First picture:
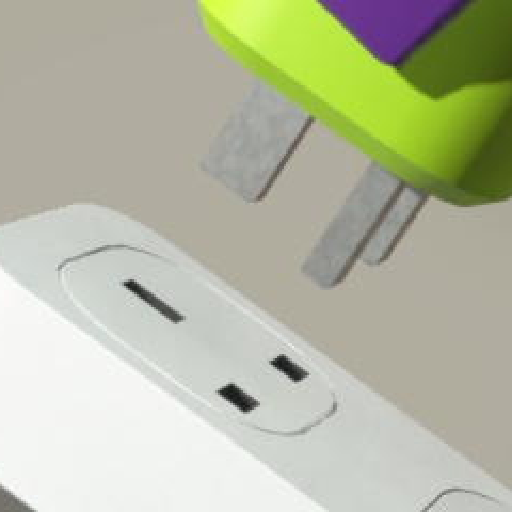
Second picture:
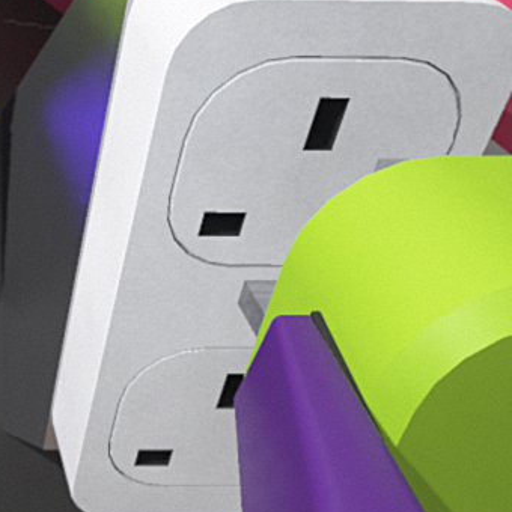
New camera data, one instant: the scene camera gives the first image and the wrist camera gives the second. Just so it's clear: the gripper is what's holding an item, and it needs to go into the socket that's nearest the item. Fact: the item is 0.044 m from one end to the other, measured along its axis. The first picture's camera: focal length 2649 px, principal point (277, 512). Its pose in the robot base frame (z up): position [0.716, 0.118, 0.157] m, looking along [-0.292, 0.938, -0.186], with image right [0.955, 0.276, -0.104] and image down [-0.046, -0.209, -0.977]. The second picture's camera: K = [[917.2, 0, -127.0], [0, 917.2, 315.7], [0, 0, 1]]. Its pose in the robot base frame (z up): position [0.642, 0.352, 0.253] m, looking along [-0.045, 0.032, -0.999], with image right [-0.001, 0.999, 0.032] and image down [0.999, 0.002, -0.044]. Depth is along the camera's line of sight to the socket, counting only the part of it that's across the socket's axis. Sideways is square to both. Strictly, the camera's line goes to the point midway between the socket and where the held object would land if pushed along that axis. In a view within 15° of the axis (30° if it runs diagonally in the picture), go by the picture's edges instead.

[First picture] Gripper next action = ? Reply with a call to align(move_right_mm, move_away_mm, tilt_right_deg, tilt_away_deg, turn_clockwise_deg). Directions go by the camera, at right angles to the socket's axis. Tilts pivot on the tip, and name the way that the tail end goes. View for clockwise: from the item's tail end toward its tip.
align(-0.2, 0.0, 0, 0, 0)
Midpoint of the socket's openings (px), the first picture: (202, 337)
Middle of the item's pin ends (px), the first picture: (279, 221)
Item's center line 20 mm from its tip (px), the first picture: (370, 82)
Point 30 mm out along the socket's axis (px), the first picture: (335, 133)
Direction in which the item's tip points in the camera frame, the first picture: [-0.53, 0.78, 0.33]
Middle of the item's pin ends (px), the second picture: (361, 233)
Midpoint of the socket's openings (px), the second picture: (309, 170)
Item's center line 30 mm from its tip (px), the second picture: (483, 379)
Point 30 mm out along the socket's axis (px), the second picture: (406, 286)
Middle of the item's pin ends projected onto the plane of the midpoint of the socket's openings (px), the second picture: (309, 171)
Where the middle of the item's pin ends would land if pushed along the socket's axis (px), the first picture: (203, 337)
